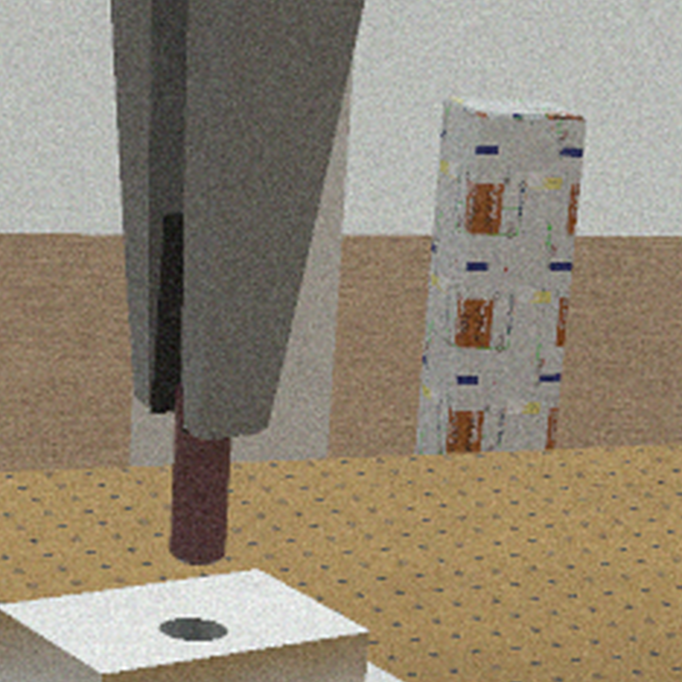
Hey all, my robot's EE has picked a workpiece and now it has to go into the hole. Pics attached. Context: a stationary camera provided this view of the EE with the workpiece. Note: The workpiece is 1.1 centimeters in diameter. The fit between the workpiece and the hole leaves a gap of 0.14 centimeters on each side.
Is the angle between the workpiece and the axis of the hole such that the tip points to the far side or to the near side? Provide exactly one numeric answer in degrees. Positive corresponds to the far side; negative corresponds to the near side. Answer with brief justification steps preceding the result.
Tip at (197, 557)
20 mm back along its center line: (201, 462)
If it were straight, that would be at (202, 459)
The difference has a component of 2.0 px to the near side
At about 1.46 px/mm, that's 2.0 / 1.46 = 1.4 mm
Its top leans asin(1.4 / 20) = 4° that way, so its tip points to the far side
Answer: 4
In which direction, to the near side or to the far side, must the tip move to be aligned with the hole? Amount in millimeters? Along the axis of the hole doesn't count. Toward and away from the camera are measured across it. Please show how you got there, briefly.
Tip at (197, 557), hole at (193, 629)
Gap along the axis ≈ 15.0 mm
Pushed straight in, it lands at (193, 629)
Its miss has a component of 0.5 px to the far side
Scale that way ≈ 1.7 px/mm
Offset = 0.5 / 1.7 = 0.3 mm
Answer: 0.3 mm to the near side
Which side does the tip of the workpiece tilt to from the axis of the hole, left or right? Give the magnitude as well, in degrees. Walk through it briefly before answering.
Tip at (197, 557)
20 mm back along its center line: (201, 462)
If it were straight, that would be at (202, 459)
The difference has a component of 0.6 px left
At about 5.25 px/mm, that's 0.6 / 5.25 = 0.1 mm
Its top leans asin(0.1 / 20) = 0° that way
Answer: 0°
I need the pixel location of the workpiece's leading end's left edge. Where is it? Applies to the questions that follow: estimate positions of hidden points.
(175, 556)
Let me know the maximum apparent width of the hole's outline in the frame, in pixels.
71
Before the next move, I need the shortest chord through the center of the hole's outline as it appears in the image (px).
23
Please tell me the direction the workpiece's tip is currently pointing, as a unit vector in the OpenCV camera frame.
[-0.13, 0.89, 0.43]
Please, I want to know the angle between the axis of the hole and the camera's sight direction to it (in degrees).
70
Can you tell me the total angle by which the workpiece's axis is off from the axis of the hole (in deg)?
4
